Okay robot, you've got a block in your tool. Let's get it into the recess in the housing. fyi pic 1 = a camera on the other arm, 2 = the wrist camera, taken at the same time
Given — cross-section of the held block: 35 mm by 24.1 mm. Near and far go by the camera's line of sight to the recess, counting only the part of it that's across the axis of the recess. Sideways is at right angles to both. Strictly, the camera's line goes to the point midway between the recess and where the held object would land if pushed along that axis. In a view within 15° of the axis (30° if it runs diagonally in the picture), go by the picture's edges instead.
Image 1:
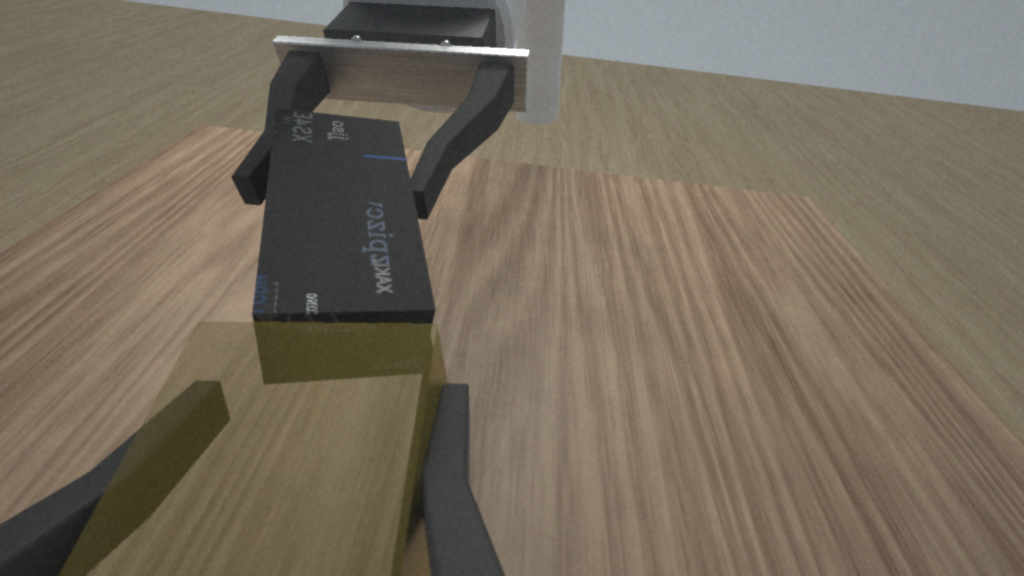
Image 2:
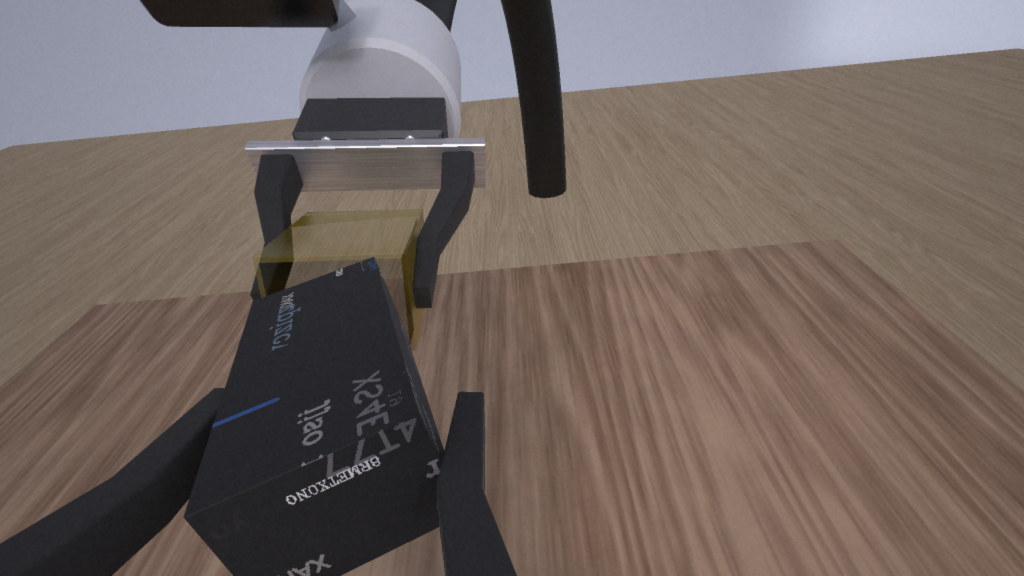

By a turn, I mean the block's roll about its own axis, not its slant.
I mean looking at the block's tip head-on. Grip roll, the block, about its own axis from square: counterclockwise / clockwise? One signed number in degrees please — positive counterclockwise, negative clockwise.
-15
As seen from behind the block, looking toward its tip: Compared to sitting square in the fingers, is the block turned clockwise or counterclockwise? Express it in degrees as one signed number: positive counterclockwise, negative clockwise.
15
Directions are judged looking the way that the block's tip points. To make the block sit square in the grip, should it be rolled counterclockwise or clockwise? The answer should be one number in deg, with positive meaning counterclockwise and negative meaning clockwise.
-15
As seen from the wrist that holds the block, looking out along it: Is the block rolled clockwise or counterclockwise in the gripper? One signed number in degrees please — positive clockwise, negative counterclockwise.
-15
